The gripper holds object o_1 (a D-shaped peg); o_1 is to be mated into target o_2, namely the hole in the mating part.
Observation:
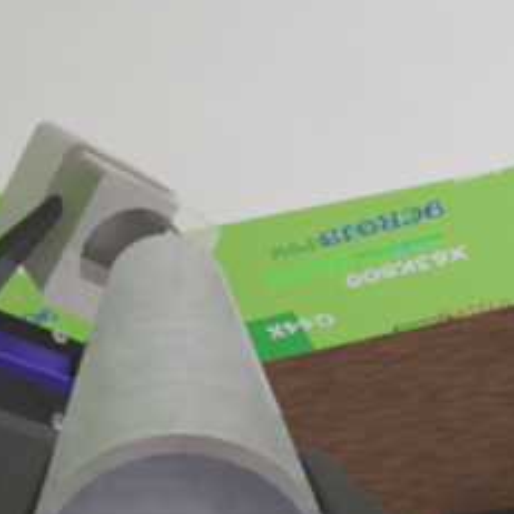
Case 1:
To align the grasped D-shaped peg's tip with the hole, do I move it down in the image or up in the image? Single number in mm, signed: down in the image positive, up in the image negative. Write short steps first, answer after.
Tip at (166, 294), hole at (133, 263)
Gap along the axis ≈ 21.4 mm
Pushed straight in, it lands at (134, 264)
Its miss has a component of 0.2 px down in the image
Scale that way ≈ 3.93 px/mm
Offset = 0.2 / 3.93 = 0.1 mm
Answer: -0.1

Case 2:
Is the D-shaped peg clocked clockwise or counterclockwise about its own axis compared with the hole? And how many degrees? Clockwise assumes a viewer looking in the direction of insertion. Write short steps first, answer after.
Across its tip, its midline runs from (111, 294) to (220, 293)
Matched to the hole, that would run from (117, 268) to (213, 319)
So it's rolled about 29° counterclockwise
Answer: Counterclockwise, 29°

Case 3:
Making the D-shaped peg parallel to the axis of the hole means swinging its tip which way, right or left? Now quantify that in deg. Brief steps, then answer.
Tip at (166, 294)
50 mm back along its center line: (168, 356)
If it were straight, that would be at (271, 393)
The difference has a component of 95.8 px left
At about 5.54 px/mm, that's 95.8 / 5.54 = 17.3 mm
Its tail end leans asin(17.3 / 50) = 20° that way, so its tip points right
Answer: Left, 20°

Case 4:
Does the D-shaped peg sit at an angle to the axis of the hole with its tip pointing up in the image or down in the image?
Down

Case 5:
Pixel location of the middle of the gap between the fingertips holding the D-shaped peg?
(174, 478)

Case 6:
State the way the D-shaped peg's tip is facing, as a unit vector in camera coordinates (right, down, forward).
[-0.01, -0.25, 0.97]

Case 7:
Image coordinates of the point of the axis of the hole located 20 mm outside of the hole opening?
(163, 291)

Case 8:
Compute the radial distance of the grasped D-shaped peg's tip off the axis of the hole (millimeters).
0.1 mm
